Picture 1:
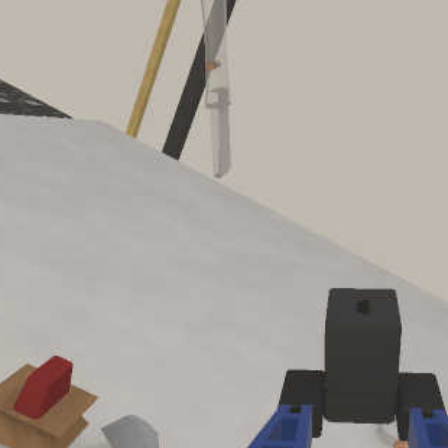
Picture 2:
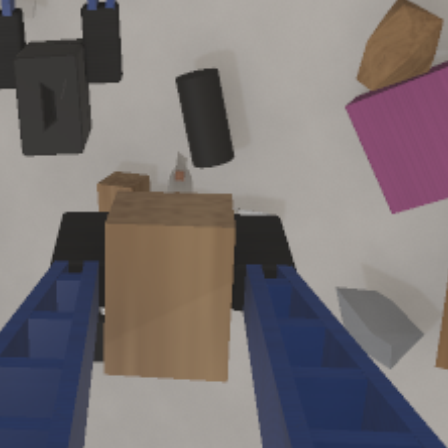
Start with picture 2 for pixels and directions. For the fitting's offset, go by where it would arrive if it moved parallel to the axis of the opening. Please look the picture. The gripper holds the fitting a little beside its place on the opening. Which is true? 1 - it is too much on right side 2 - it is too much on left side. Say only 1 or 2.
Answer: 1
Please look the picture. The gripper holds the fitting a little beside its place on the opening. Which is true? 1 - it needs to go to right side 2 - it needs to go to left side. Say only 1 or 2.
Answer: 2
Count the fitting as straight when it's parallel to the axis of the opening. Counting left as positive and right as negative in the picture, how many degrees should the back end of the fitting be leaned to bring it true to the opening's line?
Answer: -2°
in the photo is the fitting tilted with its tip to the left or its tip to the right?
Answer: right
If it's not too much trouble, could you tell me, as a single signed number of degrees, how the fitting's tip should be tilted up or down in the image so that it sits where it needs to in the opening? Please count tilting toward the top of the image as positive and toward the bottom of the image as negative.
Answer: +4°
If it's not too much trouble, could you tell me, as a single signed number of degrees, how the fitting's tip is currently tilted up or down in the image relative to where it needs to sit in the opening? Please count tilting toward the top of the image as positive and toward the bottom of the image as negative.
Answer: -4°
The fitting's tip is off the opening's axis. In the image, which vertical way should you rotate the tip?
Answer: Up
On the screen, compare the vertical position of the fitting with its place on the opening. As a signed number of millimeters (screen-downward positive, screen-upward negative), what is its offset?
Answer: +7.3 mm
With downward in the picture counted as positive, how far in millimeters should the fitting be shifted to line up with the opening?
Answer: -7.3 mm
